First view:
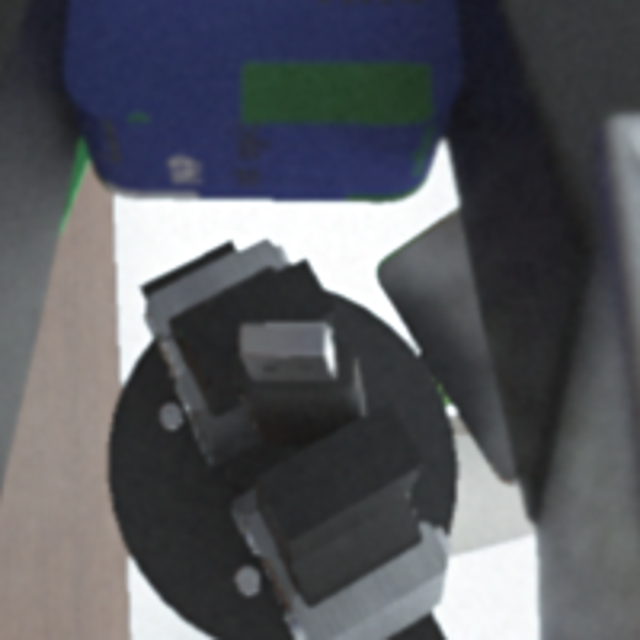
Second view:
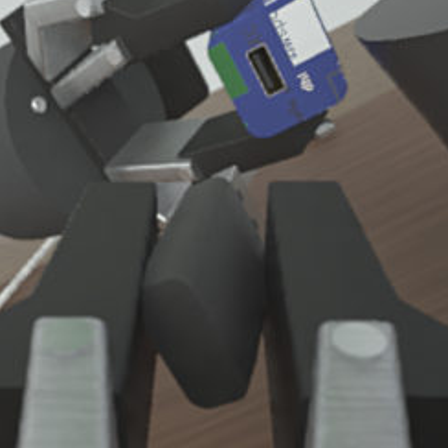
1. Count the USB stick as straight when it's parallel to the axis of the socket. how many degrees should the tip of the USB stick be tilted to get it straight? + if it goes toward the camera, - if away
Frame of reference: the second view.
+5.5°
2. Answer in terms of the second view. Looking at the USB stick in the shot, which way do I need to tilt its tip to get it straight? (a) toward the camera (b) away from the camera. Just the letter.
a
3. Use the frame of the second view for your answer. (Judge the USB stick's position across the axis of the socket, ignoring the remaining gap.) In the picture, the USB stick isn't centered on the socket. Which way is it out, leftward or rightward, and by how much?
Leftward, 5.3 mm
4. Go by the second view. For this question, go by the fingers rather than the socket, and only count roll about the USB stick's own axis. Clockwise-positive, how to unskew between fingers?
+28.4°
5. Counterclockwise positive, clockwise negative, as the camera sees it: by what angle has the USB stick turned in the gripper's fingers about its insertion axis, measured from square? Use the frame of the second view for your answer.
28.4°
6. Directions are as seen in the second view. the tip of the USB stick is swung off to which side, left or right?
right
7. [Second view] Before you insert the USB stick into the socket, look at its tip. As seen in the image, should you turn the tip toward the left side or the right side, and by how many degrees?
The left side, 6.5 degrees
